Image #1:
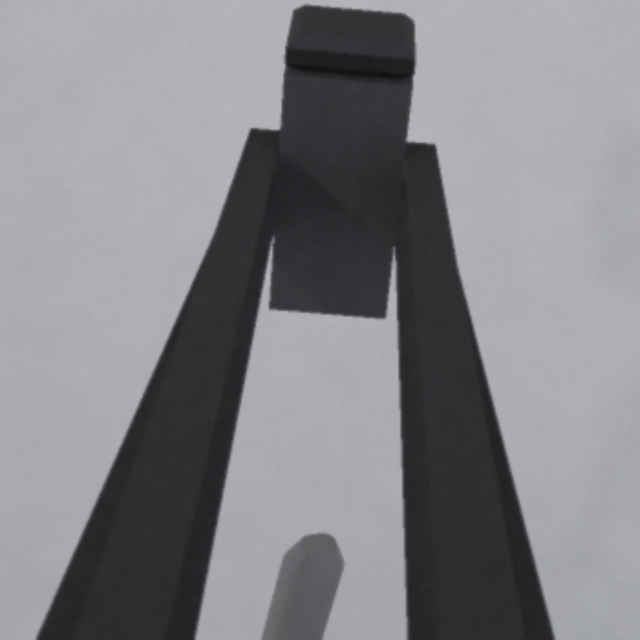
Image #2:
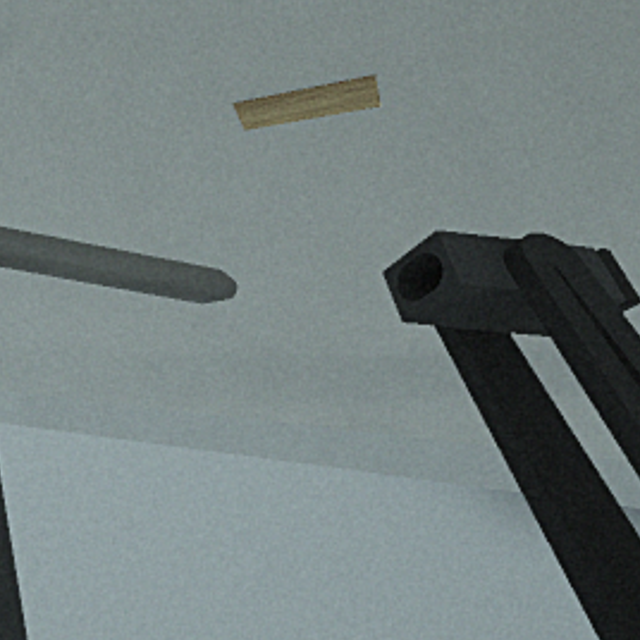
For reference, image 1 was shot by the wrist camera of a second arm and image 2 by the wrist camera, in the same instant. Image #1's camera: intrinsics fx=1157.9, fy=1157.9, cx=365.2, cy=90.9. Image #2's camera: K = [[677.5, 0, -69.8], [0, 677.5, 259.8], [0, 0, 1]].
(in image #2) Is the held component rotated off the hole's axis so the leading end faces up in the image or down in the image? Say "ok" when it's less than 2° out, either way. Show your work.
Leading end at (227, 290)
30 mm back along its center line: (90, 264)
If it were straight, that would be at (82, 275)
The difference has a component of 12.5 px up in the image
At about 5.14 px/mm, that's 12.5 / 5.14 = 2.4 mm
Its back end leans asin(2.4 / 30) = 5° that way, so its leading end points down in the image
So: Down
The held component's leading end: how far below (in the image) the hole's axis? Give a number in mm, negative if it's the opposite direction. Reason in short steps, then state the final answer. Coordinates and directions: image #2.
Leading end at (227, 290), hole at (418, 277)
Gap along the axis ≈ 43.0 mm
Pushed straight in, it lands at (424, 309)
Its miss has a component of 31.7 px down in the image
Scale that way ≈ 4.8 px/mm
Offset = 31.7 / 4.8 = 6.6 mm
So: 6.6
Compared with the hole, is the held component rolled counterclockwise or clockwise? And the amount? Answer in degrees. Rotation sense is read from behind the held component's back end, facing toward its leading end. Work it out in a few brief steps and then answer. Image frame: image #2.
Across its leading end, its midline runs from (227, 299) to (227, 280)
Matched to the hole, that would run from (229, 298) to (225, 281)
So it's rolled about 22° clockwise
So: 22° clockwise
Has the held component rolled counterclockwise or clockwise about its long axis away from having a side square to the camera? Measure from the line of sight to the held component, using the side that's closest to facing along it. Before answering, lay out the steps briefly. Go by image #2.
Across its leading end, its midline runs from (227, 299) to (227, 280)
Square to the camera, that would run from (225, 299) to (229, 280)
So it's rolled about 15° counterclockwise
So: Counterclockwise
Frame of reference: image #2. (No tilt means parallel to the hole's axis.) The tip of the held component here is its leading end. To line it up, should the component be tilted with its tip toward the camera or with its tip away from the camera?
Tilt it 6° with its tip toward the camera.
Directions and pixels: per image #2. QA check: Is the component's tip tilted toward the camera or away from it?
The tip is tilted 6° away from the camera.
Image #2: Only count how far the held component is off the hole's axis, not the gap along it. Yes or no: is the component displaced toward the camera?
Yes
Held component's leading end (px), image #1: (318, 544)
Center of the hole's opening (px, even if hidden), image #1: (329, 287)
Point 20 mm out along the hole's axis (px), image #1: (319, 396)
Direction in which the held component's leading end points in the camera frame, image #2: [0.96, 0.17, 0.20]
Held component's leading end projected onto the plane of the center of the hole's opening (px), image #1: (340, 317)
